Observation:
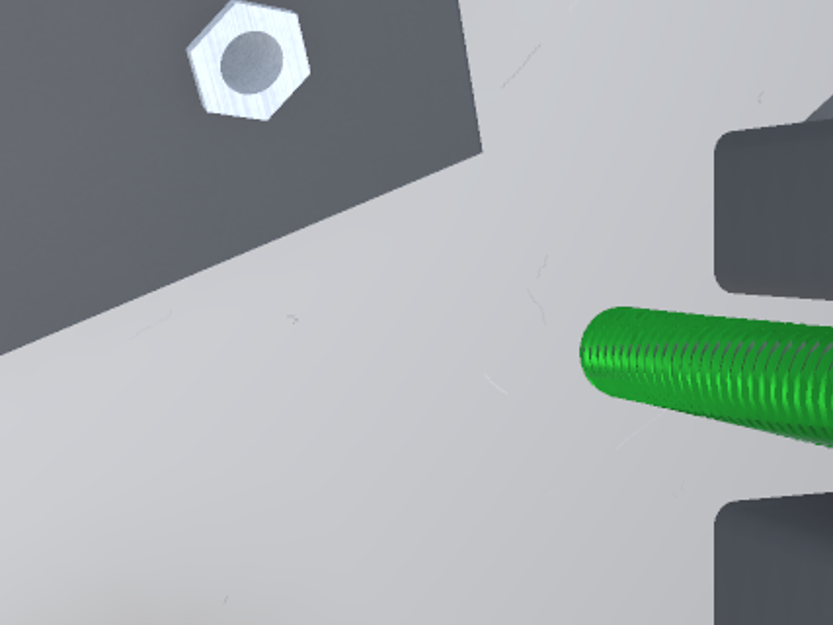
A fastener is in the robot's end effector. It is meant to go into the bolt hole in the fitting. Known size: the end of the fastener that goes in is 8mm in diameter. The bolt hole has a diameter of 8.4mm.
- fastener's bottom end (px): (618, 351)
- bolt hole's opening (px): (252, 63)
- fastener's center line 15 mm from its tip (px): (711, 366)
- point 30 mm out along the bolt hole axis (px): (355, 154)
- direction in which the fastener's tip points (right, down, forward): [-0.39, 0.00, 0.92]
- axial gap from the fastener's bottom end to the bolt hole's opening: 73.4 mm
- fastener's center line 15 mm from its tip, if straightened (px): (728, 445)
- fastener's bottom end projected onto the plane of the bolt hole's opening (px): (285, 67)
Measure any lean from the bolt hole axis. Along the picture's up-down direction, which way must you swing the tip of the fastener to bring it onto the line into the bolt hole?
Upward
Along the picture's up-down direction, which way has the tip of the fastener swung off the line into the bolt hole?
Downward
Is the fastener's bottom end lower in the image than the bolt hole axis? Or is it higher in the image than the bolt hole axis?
lower
